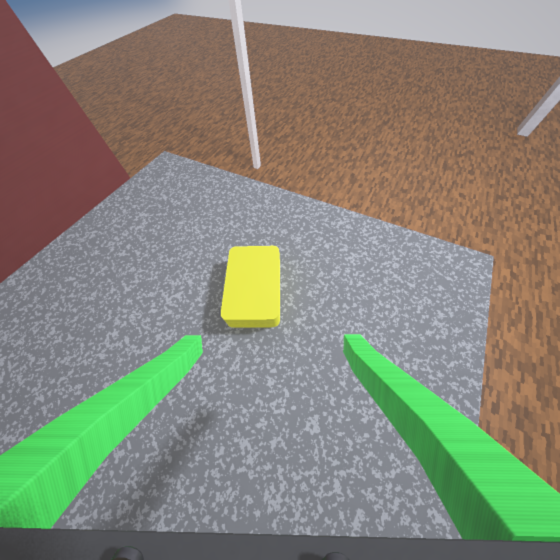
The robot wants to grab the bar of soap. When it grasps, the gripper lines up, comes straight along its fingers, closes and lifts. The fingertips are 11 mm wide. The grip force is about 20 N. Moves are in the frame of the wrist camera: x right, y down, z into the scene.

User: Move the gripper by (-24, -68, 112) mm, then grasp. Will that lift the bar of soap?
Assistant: No

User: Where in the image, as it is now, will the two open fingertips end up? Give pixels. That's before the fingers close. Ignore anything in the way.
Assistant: (215, 252) and (291, 251)

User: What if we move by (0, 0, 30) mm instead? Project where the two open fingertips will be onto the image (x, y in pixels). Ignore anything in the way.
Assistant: (216, 332) and (331, 331)

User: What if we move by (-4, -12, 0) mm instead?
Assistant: (195, 324) and (337, 323)
